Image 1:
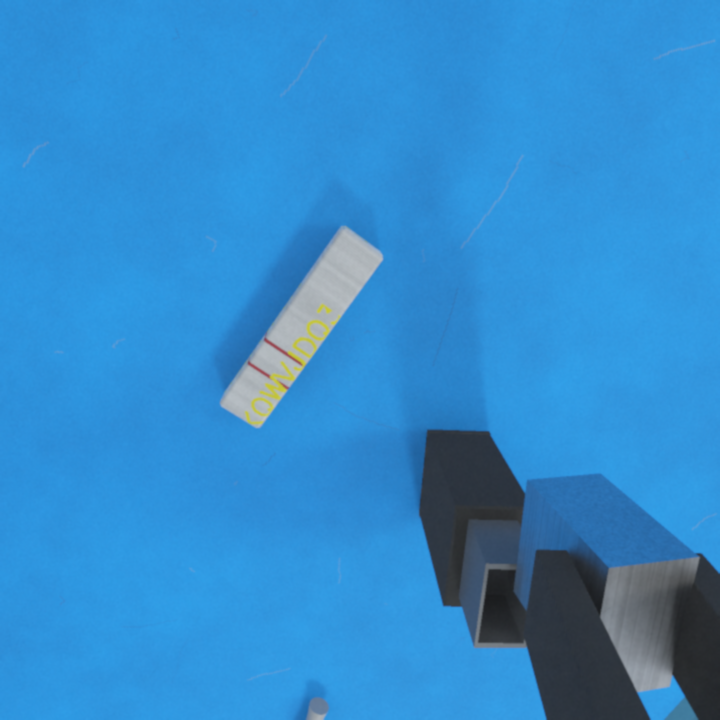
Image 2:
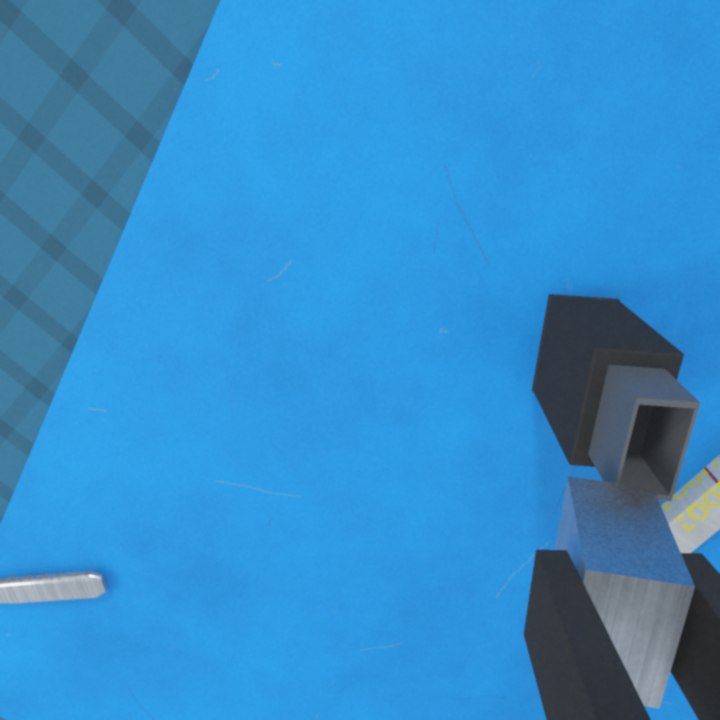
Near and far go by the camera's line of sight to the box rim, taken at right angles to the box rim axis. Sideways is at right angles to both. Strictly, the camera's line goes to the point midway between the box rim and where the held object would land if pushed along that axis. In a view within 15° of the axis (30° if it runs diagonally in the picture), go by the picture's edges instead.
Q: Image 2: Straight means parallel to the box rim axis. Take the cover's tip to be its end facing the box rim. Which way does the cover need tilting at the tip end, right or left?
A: Left
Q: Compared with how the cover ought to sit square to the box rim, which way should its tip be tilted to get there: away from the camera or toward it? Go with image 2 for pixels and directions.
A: Toward it
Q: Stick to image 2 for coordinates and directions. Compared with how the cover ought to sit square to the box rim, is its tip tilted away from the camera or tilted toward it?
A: Away from the camera
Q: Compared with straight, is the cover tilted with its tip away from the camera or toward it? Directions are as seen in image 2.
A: It's tilted with its tip away from the camera.
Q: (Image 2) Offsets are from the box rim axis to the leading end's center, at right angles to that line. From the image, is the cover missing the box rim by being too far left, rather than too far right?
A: Yes
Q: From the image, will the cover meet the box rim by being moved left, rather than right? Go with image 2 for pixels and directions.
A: No
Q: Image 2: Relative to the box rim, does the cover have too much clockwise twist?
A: No.
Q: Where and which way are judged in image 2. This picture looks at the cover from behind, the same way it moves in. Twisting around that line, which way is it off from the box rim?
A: Counterclockwise.
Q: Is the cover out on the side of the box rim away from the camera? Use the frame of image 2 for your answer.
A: Yes
